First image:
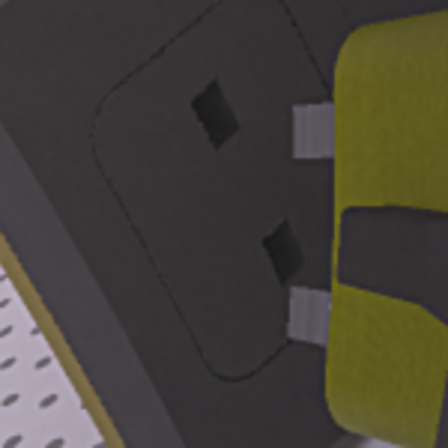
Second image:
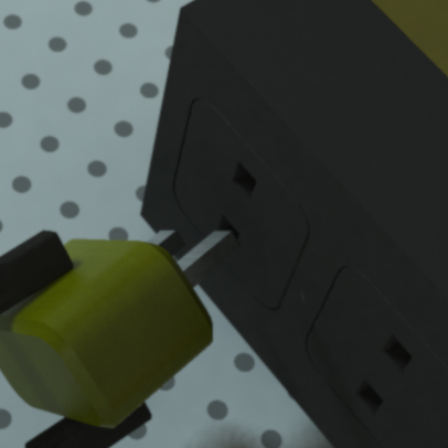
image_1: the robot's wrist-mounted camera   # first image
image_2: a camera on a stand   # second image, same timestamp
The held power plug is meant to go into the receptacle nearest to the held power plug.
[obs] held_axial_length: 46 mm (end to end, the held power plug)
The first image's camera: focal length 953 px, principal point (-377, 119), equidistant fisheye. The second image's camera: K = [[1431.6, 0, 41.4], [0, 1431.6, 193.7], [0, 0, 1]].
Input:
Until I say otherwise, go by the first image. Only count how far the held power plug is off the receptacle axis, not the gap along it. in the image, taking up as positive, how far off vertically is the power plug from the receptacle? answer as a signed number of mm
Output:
-3.6 mm
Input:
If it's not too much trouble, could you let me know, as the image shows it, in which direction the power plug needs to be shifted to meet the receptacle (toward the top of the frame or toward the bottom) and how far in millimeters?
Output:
Toward the top of the frame, 3.6 mm
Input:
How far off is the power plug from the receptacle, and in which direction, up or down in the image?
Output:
3.6 mm down
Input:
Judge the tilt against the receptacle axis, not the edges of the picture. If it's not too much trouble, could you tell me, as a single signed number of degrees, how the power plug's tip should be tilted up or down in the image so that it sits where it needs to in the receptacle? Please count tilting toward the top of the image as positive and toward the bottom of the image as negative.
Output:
+4°
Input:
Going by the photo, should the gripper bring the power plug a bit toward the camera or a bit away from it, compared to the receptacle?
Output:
A bit toward the camera, 2.9 mm.
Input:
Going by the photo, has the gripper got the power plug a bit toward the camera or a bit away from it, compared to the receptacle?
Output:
A bit away from the camera, 2.9 mm.
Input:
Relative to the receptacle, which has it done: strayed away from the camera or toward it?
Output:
away
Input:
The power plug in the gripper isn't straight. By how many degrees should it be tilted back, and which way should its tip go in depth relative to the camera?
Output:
5°, tip away from the camera
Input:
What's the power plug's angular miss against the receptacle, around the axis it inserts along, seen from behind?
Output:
35 degrees clockwise
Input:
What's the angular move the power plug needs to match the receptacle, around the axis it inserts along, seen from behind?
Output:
35 degrees counterclockwise
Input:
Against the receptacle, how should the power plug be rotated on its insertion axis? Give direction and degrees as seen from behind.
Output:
Anticlockwise 35°
